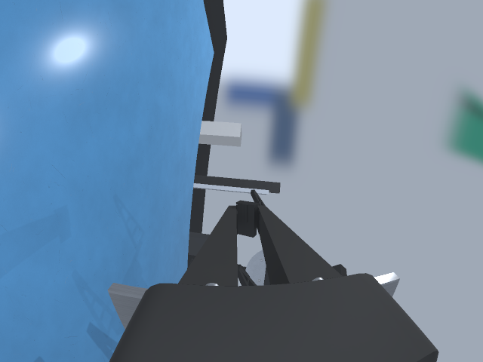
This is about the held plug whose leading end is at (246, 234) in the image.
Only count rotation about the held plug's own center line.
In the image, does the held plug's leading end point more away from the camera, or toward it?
Away

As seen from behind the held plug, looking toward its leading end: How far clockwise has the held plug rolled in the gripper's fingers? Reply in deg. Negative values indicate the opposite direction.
29.7

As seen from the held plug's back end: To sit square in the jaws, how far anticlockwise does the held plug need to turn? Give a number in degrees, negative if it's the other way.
29.7

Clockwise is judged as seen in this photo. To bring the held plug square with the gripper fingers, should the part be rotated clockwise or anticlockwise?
Anticlockwise
